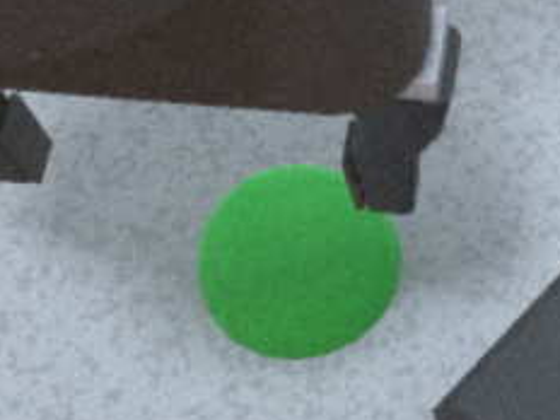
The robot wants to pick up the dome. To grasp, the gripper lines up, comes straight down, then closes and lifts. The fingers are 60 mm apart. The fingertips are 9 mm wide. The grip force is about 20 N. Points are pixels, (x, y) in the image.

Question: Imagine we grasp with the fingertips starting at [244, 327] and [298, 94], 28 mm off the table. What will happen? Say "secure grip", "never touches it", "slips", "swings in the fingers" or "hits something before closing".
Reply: never touches it
